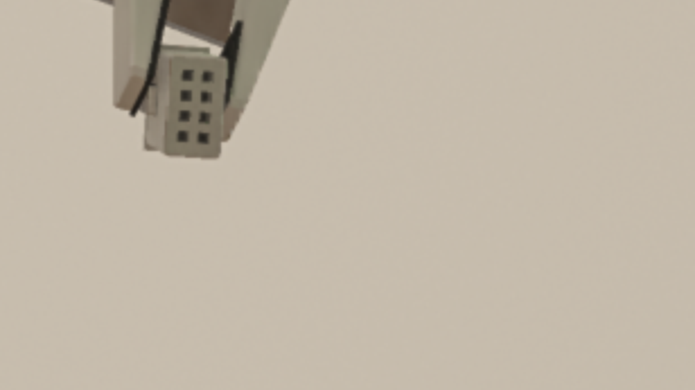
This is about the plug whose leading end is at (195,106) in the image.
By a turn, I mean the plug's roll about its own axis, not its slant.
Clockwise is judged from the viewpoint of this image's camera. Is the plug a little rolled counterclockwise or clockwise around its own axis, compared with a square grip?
Counterclockwise
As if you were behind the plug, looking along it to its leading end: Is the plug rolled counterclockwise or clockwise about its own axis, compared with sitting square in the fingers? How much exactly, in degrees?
13.8 degrees clockwise
